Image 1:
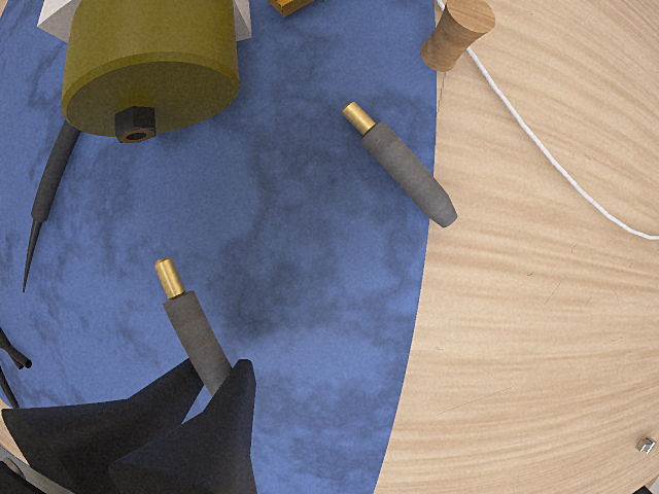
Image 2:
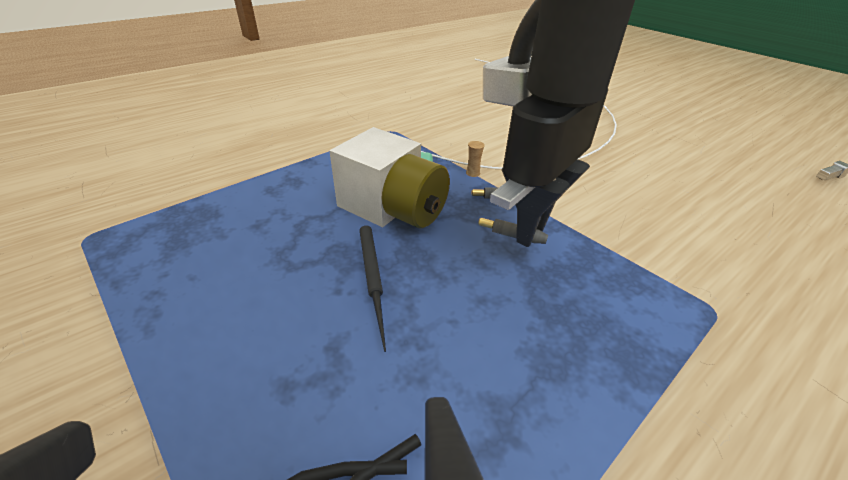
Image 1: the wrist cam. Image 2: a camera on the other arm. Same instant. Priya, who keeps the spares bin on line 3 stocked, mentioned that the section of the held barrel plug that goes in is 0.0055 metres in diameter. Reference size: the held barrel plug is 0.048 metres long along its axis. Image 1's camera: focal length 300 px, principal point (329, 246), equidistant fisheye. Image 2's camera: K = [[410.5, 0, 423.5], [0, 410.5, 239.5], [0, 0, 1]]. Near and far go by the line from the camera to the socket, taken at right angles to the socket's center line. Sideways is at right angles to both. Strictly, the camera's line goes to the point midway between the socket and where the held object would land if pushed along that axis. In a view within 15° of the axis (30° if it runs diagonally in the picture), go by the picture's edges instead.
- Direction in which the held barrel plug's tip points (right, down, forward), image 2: [-0.92, -0.27, 0.28]
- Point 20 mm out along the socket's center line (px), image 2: (459, 215)
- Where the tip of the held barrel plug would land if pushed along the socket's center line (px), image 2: (438, 204)
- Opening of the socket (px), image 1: (136, 136)
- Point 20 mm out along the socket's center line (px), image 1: (143, 207)
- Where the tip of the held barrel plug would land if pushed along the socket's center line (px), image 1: (144, 133)
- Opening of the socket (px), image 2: (435, 206)
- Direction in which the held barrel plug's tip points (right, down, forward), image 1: [-0.36, -0.93, -0.13]
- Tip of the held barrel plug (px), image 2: (479, 221)
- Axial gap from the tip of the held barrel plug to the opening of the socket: 3.45 cm
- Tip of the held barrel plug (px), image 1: (161, 259)

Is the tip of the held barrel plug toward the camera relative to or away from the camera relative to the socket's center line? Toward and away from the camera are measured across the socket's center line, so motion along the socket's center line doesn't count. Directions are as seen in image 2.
Away

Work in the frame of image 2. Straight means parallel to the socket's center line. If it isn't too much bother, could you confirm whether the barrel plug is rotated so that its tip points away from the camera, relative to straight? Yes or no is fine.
No

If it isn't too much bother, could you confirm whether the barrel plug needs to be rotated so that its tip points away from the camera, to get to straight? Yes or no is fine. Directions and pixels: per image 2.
Yes

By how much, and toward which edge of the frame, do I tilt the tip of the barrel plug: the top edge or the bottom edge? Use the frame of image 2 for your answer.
7° toward the top edge
